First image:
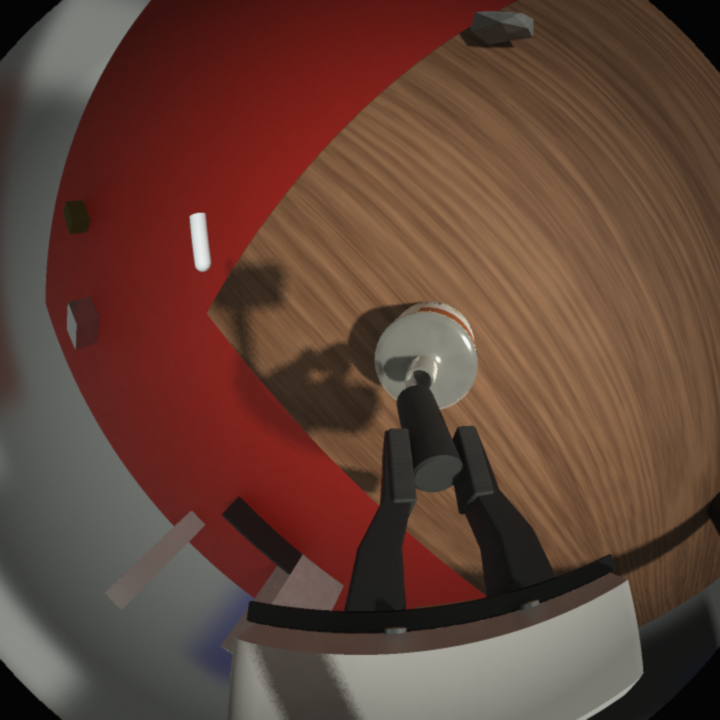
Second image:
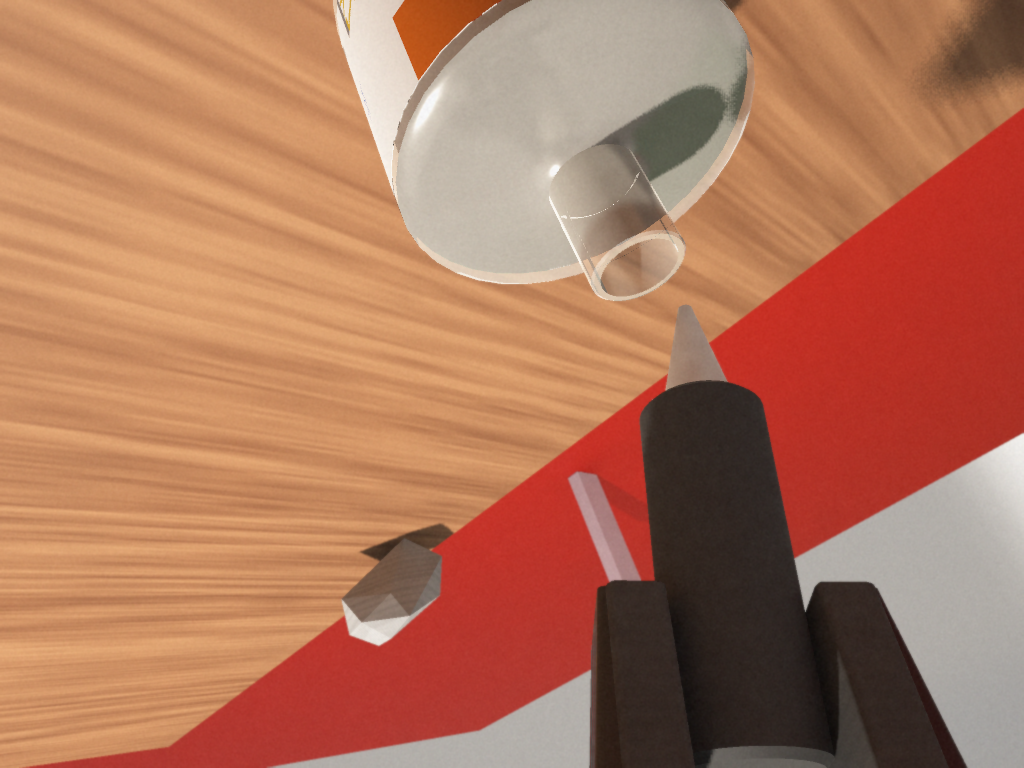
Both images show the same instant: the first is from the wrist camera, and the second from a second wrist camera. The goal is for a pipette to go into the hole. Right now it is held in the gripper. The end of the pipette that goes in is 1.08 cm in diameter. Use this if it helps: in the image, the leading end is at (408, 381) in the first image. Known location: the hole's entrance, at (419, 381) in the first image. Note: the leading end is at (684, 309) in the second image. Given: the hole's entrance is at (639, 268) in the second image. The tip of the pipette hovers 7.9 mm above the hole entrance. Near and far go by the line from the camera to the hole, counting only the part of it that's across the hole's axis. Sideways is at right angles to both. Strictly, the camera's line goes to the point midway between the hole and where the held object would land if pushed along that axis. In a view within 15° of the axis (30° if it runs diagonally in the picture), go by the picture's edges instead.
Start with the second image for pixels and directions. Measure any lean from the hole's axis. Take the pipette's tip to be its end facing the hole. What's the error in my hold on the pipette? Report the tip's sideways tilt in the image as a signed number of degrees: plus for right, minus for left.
16°
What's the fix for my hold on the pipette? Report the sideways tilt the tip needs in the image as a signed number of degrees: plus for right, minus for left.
-16°
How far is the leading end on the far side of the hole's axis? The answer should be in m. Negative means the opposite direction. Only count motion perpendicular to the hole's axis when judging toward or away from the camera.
+0.005
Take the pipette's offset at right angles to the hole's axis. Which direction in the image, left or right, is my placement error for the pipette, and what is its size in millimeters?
Right, 3 mm
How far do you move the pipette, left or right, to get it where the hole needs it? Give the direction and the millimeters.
3 mm left
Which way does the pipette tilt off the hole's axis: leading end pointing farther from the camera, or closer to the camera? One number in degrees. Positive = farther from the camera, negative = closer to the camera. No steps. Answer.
+11
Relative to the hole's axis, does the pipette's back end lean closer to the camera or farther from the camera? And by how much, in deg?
11° closer
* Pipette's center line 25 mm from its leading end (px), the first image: (417, 407)
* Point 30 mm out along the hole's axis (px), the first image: (410, 407)
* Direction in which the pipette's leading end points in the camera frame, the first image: [0.01, -0.40, 0.92]
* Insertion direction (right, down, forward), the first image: [0.34, -0.32, 0.89]
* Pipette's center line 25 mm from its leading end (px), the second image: (705, 445)
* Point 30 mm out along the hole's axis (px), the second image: (723, 425)
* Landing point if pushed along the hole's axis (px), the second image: (664, 272)
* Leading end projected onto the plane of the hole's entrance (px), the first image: (411, 375)
